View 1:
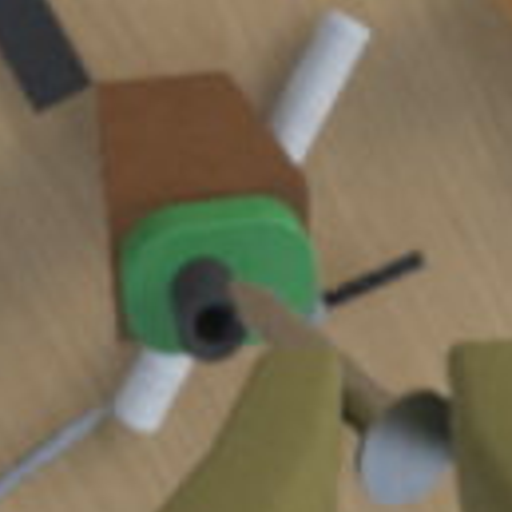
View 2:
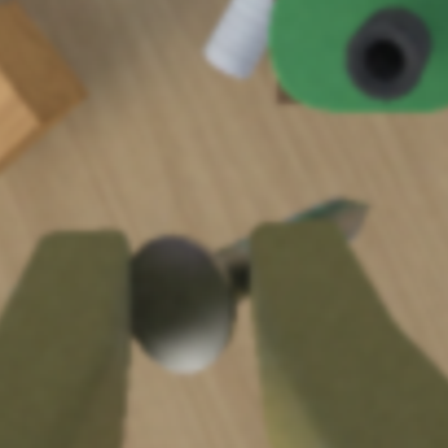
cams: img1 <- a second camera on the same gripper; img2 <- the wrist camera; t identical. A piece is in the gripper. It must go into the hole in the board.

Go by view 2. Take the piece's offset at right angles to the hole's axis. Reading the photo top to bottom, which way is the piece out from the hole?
Toward the bottom
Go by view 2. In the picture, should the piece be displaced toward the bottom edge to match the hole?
No
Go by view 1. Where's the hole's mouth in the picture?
(214, 328)
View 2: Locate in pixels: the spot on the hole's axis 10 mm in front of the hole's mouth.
(375, 74)
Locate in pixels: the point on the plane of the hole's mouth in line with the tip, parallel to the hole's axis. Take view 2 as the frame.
(384, 166)
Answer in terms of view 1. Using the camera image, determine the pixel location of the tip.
(231, 282)
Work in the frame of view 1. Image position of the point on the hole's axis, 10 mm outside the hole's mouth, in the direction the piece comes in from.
(222, 356)
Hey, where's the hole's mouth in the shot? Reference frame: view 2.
(383, 61)
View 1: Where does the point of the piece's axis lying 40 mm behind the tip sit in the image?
(382, 422)
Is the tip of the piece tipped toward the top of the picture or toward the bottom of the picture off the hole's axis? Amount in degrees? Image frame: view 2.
down, 3°
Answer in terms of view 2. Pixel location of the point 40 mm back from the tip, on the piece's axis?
(205, 288)
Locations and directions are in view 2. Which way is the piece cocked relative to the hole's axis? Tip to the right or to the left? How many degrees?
right, 16°
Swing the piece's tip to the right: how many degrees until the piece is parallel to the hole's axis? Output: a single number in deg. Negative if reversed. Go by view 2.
-16
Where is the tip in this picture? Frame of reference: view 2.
(367, 207)
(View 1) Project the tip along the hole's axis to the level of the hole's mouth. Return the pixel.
(213, 235)
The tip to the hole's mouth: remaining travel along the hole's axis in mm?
19.6 mm
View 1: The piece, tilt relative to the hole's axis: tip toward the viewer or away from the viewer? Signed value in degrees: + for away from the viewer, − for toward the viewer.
-8
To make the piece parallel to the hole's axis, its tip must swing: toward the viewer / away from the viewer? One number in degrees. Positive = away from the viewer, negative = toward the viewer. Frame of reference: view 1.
+8
